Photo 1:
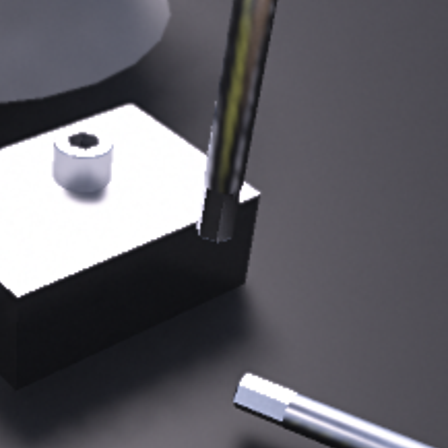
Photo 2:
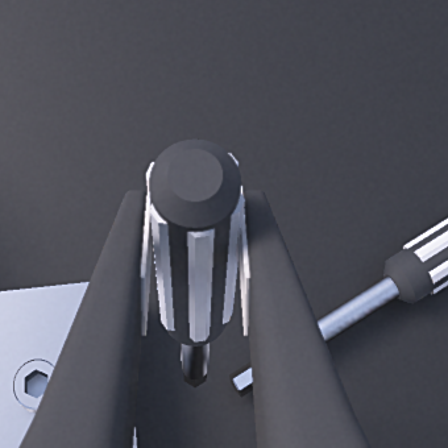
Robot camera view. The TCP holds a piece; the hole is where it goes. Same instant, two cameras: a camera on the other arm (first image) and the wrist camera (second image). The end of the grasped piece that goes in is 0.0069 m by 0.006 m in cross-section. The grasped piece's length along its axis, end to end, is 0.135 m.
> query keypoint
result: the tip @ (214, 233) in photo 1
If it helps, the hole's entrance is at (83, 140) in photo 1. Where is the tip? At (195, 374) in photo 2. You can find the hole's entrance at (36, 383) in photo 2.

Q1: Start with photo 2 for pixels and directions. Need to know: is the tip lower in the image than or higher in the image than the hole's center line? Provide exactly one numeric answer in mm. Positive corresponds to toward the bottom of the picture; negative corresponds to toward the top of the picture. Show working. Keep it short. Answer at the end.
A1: Tip at (195, 374), hole at (36, 383)
Gap along the axis ≈ 3.6 mm
Pushed straight in, it lands at (194, 376)
Its miss has a component of 8.6 px toward the top of the picture
Scale that way ≈ 4.08 px/mm
Offset = 8.6 / 4.08 = 2.1 mm
Final answer: -2.1
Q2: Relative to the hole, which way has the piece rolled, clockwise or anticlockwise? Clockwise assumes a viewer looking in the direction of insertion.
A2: clockwise
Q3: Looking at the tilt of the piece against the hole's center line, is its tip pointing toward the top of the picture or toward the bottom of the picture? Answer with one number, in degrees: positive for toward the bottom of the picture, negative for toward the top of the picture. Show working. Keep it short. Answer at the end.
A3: Tip at (195, 374)
50 mm back along its center line: (195, 323)
If it were straight, that would be at (207, 342)
The difference has a component of 19.1 px toward the top of the picture
At about 4.76 px/mm, that's 19.1 / 4.76 = 4.0 mm
Its tail end leans asin(4.0 / 50) = 5° that way, so its tip points toward the bottom of the picture
Final answer: 5
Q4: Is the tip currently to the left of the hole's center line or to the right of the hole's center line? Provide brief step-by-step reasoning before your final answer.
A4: Tip at (195, 374), hole at (36, 383)
Gap along the axis ≈ 3.6 mm
Pushed straight in, it lands at (194, 376)
Its miss has a component of 157.7 px to the right
Scale that way ≈ 3.77 px/mm
Offset = 157.7 / 3.77 = 41.8 mm
Final answer: right
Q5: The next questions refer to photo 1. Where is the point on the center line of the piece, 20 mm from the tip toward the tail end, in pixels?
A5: (232, 131)
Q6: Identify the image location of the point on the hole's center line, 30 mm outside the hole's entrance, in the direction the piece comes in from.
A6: (91, 1)
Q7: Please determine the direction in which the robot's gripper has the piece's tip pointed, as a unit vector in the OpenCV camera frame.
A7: [-0.08, 0.82, 0.57]
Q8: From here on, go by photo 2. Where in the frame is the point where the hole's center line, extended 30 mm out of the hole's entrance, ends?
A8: (25, 366)
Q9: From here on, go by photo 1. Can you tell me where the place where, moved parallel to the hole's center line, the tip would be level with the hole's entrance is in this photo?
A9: (211, 249)
